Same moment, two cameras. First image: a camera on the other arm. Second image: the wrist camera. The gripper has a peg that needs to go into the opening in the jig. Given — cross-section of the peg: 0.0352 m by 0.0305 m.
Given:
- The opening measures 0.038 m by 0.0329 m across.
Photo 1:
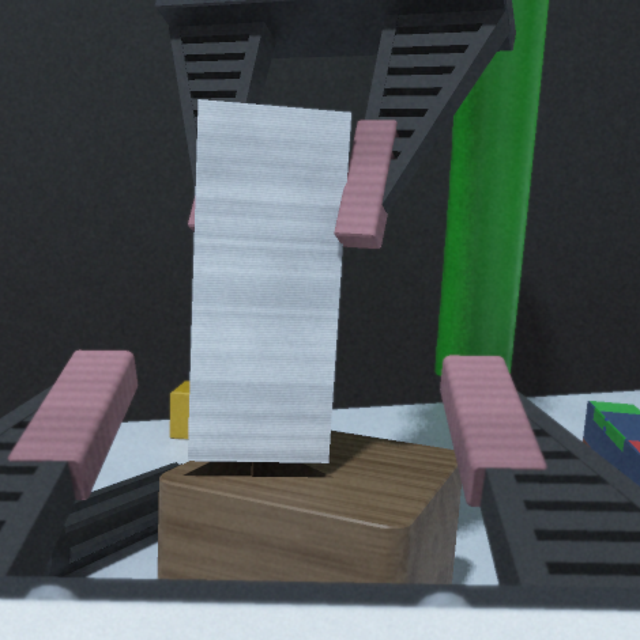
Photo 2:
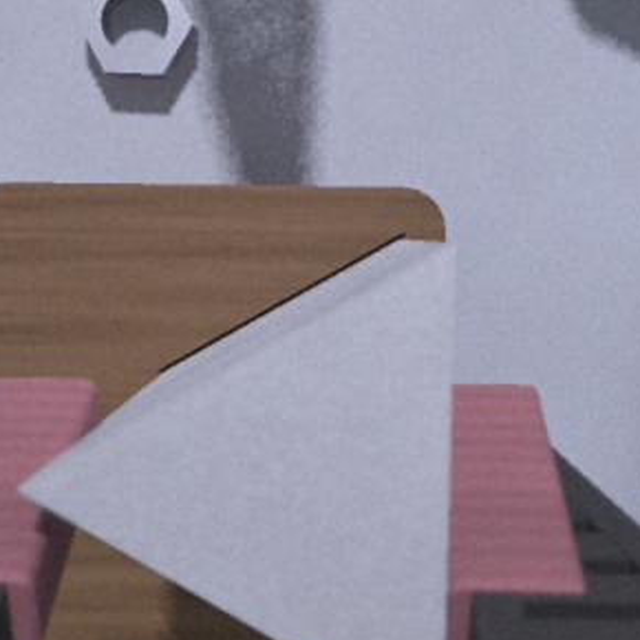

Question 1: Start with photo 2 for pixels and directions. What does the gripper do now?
It's lined up and straight, so guide it straight in.
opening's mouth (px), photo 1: [256, 463]
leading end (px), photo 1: [256, 450]
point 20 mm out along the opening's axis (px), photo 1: [260, 389]
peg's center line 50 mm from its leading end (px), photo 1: [265, 259]
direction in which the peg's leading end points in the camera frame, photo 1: [-0.06, 0.98, 0.18]
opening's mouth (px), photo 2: [320, 373]
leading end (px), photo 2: [320, 373]
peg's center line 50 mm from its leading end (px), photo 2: [313, 425]
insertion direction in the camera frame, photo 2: [0.01, -0.13, 0.99]
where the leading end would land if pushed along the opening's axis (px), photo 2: [320, 370]
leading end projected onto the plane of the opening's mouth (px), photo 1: [256, 463]
